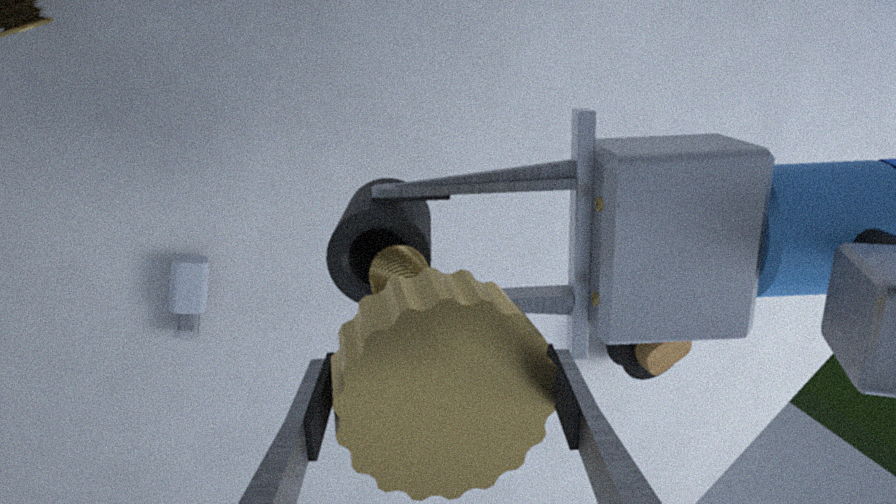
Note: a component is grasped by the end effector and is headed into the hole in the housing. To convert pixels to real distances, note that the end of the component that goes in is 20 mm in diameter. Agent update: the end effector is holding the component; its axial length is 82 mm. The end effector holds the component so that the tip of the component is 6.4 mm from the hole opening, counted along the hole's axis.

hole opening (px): (378, 260)
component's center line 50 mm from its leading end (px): (423, 337)
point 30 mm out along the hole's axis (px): (370, 293)
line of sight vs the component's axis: 21°
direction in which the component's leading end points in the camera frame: [-0.21, -0.31, 0.93]
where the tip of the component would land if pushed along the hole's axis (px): (398, 265)
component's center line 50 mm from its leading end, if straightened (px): (388, 340)
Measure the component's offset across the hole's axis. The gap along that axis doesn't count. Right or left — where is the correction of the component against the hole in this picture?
Left
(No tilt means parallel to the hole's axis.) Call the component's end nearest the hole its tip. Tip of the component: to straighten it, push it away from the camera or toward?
Toward
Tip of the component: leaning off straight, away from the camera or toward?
Away
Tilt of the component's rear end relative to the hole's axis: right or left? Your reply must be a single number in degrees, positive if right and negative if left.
10
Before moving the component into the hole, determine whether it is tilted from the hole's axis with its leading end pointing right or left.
left
